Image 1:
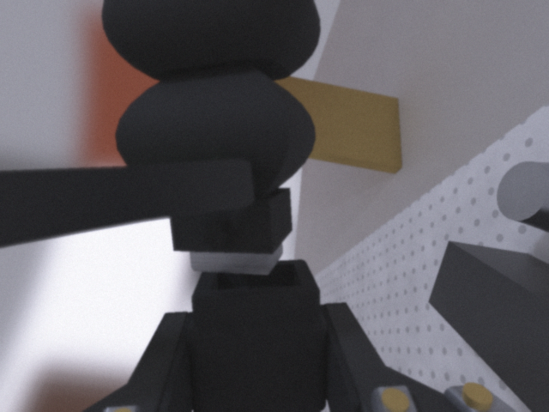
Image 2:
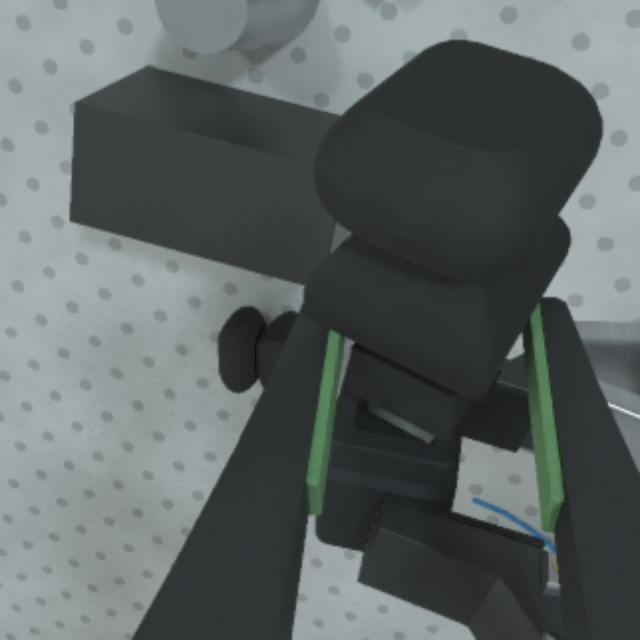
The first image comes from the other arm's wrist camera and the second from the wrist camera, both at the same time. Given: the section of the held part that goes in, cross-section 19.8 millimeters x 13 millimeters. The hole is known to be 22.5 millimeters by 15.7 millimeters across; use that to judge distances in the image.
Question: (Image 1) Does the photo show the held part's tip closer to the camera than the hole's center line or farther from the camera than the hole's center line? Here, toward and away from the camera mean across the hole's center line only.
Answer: closer

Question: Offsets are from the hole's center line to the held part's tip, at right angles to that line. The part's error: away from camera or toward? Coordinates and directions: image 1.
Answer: Toward the camera.

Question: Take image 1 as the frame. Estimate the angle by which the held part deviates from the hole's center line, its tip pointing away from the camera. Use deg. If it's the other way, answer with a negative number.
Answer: 0

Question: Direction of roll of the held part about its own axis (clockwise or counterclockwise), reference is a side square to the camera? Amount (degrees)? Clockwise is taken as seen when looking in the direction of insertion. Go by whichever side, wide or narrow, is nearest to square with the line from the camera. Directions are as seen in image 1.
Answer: clockwise, 23 deg

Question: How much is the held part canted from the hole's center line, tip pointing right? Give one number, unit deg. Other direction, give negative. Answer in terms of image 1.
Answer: 2

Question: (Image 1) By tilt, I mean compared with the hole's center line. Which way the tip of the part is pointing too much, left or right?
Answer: It points too much to the right.

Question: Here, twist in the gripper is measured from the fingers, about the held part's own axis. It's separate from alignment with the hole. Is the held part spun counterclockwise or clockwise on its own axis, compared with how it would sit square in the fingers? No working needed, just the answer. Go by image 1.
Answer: clockwise

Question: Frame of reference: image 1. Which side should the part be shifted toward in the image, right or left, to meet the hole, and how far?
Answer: Right, 4.1 mm

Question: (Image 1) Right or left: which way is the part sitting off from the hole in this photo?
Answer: left

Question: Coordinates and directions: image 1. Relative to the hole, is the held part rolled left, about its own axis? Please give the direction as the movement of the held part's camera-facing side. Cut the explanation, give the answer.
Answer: yes

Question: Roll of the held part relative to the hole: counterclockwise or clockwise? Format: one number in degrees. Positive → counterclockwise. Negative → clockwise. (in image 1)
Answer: -19

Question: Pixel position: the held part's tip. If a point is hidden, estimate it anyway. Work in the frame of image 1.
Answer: [239, 263]

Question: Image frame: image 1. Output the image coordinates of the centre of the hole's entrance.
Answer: [255, 275]

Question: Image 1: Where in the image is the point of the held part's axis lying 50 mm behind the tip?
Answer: [221, 52]

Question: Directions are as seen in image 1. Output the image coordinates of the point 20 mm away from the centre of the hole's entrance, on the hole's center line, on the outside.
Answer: [253, 202]

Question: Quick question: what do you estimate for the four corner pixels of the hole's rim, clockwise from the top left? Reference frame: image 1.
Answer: [216, 267], [293, 263], [301, 285], [209, 290]

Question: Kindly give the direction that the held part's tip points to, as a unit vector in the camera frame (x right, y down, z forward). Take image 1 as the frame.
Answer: [0.06, 0.98, 0.17]

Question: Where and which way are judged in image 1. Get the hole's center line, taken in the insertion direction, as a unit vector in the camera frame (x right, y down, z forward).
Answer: [0.03, 0.99, 0.17]

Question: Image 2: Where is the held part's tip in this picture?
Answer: [422, 393]

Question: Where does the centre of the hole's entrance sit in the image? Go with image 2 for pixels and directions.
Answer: [402, 390]

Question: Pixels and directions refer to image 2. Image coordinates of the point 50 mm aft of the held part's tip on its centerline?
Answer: [460, 179]

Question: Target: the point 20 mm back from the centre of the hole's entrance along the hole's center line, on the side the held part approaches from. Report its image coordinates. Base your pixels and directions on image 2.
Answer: [413, 317]

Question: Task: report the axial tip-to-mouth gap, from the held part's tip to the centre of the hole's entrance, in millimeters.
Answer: 5.1 mm

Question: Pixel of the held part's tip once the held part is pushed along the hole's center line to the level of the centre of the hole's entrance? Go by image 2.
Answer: [419, 410]

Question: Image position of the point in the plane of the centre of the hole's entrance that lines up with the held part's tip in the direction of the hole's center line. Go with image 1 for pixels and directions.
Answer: [240, 282]

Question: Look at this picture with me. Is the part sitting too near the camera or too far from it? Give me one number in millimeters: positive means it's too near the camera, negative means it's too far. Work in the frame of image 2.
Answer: +4.1 mm
